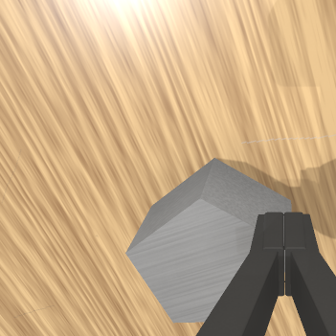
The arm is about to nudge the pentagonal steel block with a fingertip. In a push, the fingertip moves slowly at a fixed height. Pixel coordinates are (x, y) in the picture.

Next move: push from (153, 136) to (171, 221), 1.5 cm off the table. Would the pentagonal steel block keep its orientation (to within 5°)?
No.
